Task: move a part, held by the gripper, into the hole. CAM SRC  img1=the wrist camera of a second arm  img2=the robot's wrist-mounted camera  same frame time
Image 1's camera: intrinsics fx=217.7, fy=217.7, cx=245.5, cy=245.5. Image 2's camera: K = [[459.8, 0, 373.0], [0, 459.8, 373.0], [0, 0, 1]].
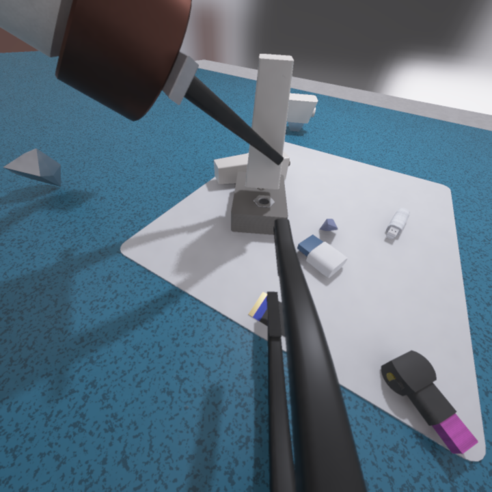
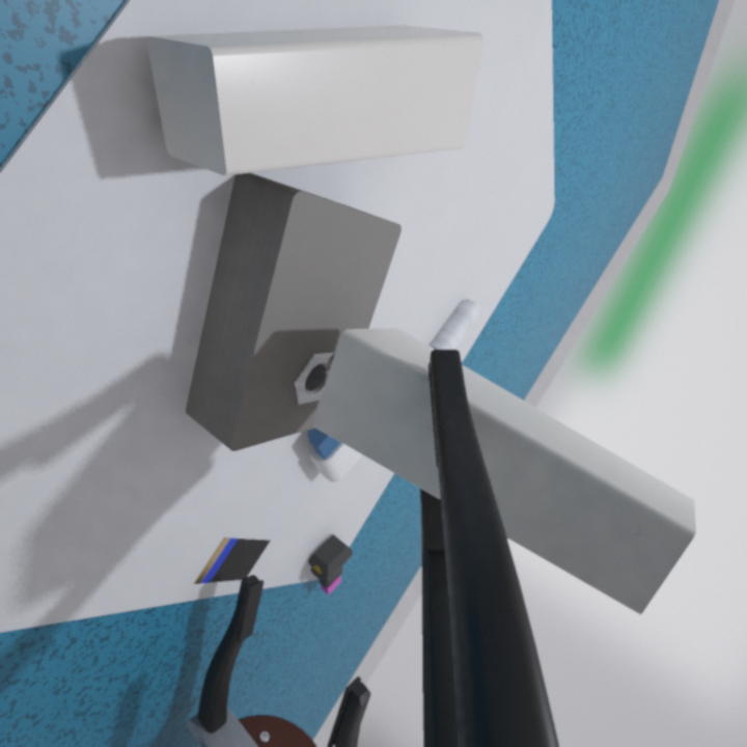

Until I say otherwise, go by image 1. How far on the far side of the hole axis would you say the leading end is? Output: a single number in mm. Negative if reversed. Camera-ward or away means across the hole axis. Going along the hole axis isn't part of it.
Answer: 11
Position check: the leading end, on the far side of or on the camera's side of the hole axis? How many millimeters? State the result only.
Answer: Far side, 11 mm
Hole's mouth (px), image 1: x=264, y=200
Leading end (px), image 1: x=261, y=188
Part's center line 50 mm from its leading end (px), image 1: x=266, y=139
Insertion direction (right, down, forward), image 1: [-0.05, 0.68, 0.73]
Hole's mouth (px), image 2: x=317, y=378
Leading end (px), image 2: x=335, y=361
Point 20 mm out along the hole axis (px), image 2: x=359, y=404
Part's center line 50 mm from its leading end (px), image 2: x=461, y=435
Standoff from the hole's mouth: 8 mm
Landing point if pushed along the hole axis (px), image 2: x=318, y=352
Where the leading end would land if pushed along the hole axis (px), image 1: x=260, y=194
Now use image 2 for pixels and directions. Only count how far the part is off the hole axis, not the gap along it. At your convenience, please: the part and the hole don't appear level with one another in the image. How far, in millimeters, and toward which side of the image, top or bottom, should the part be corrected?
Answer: Toward the bottom, 8 mm
